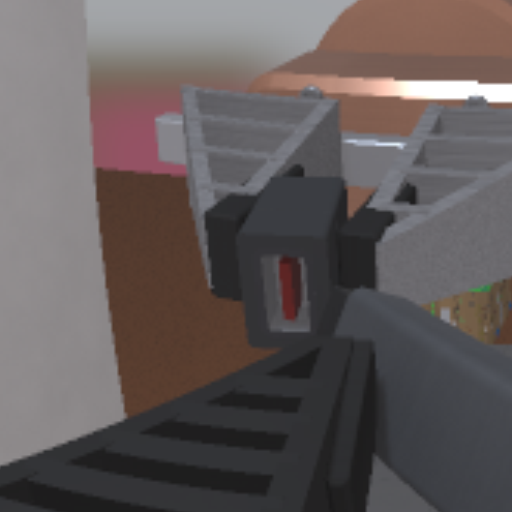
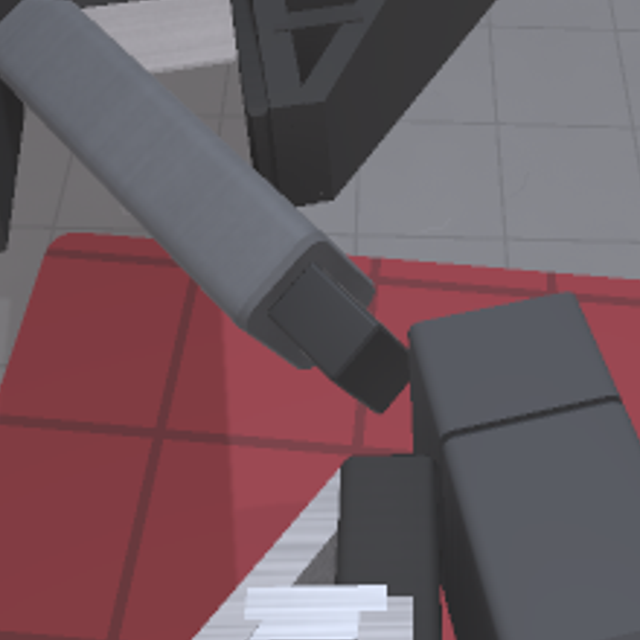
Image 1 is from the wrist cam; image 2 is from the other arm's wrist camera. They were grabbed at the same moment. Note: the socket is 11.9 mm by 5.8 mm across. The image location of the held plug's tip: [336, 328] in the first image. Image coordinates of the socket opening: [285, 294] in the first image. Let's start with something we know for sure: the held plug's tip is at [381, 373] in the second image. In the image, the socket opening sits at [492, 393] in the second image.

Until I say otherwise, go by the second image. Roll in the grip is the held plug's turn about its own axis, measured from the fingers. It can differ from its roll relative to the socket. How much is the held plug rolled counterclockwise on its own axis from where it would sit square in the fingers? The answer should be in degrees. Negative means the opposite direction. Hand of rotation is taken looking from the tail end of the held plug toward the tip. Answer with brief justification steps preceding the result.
Across its tip, its midline runs from [357, 401] to [404, 345]
Square in the fingers, that would run from [355, 395] to [406, 351]
So it's rolled about 24° clockwise
So: -24

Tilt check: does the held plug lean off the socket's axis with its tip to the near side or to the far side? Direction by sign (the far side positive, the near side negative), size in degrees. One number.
+13

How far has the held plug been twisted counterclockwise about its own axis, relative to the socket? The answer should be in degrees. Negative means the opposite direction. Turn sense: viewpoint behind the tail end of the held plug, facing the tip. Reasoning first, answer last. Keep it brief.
Across its tip, its midline runs from [357, 401] to [404, 345]
Matched to the socket, that would run from [355, 394] to [406, 352]
So it's rolled about 26° clockwise
So: -26

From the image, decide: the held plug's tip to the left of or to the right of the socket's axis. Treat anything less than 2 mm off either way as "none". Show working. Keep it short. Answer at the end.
Tip at [381, 373], socket at [492, 393]
Gap along the axis ≈ 5.4 mm
Pushed straight in, it lands at [396, 432]
Its miss has a component of 103.4 px left
Scale that way ≈ 13.86 px/mm
Offset = 103.4 / 13.86 = 7.5 mm
So: left

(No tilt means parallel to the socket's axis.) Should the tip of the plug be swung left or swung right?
It should be swung left.

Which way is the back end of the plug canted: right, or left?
It's canted left.
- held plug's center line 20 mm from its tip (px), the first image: [410, 385]
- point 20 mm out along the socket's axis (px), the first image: [256, 371]
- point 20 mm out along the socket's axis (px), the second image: [427, 203]
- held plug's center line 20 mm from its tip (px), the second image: [221, 216]
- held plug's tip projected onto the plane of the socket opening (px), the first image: [340, 309]
